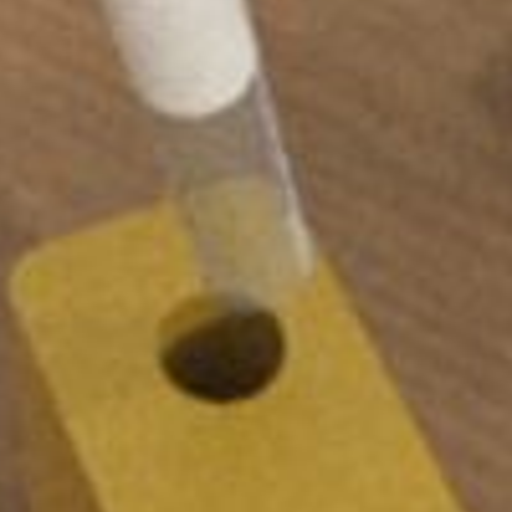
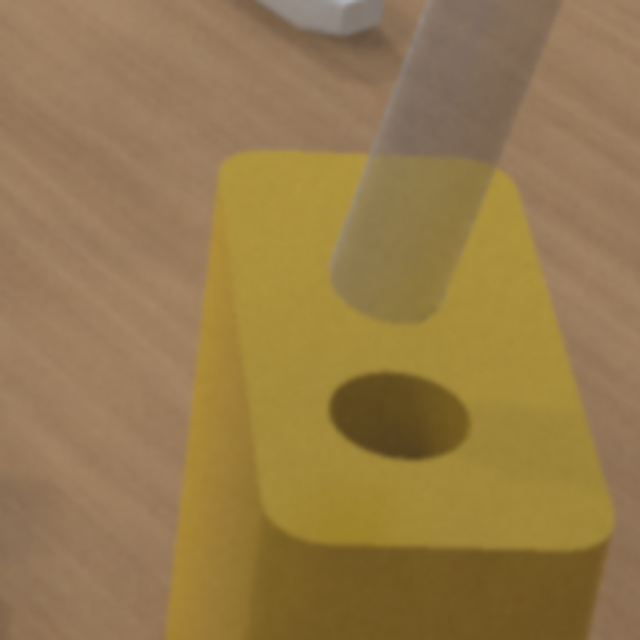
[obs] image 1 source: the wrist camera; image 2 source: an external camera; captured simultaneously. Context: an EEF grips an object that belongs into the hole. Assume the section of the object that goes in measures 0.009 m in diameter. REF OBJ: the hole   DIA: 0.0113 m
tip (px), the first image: (256, 267)
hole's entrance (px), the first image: (220, 346)
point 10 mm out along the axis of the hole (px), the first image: (222, 283)
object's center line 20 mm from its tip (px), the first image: (218, 145)
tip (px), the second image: (381, 292)
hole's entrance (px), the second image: (399, 415)
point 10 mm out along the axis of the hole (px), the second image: (416, 311)
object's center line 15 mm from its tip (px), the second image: (445, 128)
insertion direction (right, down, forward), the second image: [-0.10, 0.84, 0.53]
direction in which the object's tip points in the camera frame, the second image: [-0.28, 0.83, 0.48]
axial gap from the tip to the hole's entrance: 11 mm
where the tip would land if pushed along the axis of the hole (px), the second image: (363, 410)
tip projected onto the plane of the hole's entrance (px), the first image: (253, 339)
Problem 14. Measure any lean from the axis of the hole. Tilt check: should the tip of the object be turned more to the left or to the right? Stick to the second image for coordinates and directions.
right
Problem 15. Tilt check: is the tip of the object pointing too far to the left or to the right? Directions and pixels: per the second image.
left
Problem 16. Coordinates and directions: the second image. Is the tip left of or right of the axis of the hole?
left
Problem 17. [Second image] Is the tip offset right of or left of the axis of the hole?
left
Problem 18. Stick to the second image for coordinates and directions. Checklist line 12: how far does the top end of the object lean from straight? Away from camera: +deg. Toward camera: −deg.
4°
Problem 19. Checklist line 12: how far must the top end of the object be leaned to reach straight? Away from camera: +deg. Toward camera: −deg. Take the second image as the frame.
-4°
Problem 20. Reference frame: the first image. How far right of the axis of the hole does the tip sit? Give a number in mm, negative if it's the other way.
+3
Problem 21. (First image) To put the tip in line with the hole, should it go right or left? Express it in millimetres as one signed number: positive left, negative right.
+3
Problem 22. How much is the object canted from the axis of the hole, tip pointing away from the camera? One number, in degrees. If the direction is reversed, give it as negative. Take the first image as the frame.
+6
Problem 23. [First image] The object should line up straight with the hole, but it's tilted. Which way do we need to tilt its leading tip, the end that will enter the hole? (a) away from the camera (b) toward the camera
b
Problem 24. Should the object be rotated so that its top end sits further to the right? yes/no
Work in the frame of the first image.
yes
